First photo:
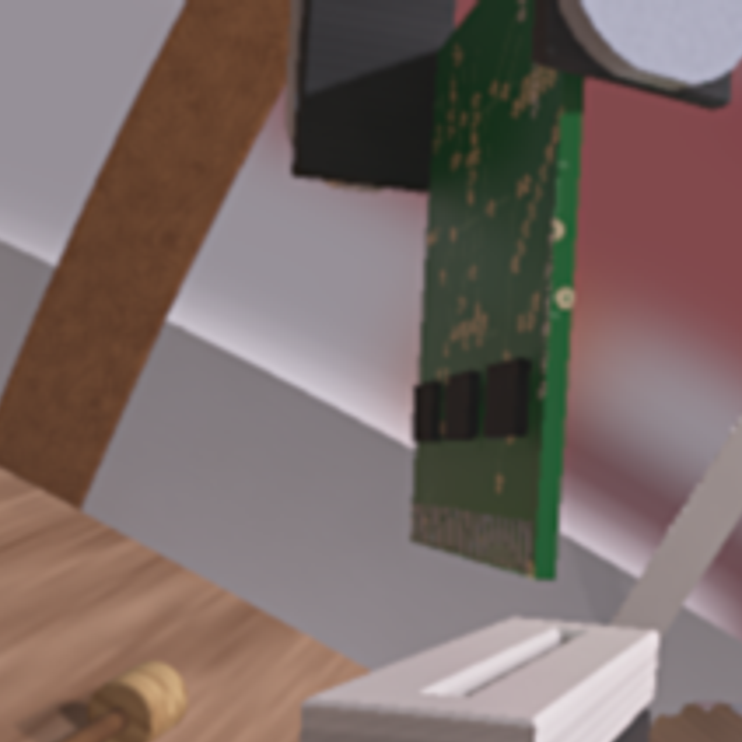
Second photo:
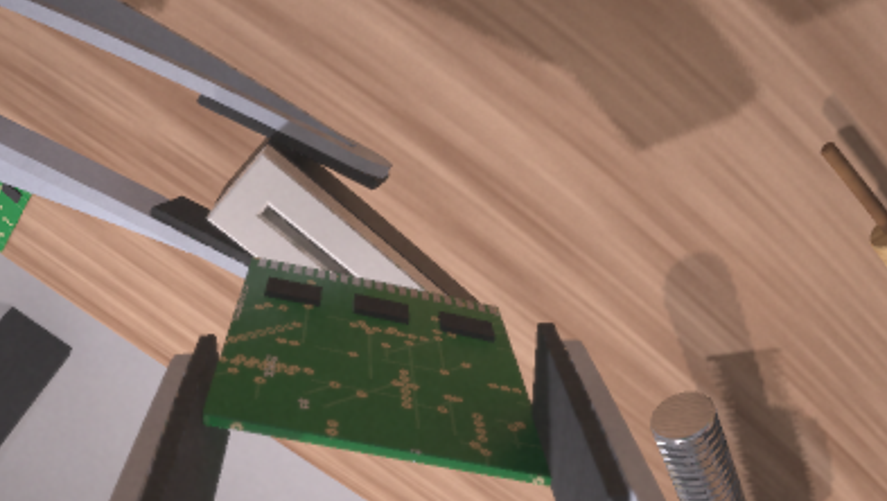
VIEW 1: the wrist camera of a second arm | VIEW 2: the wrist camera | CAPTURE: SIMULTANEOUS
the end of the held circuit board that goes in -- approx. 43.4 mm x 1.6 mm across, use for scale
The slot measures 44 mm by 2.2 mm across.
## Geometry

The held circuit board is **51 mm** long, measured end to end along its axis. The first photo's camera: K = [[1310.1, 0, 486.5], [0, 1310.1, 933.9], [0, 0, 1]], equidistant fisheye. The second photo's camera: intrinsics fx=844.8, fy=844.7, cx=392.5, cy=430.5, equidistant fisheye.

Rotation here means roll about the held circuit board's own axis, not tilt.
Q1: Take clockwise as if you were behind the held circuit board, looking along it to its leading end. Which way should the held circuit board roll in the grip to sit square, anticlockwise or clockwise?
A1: Anticlockwise
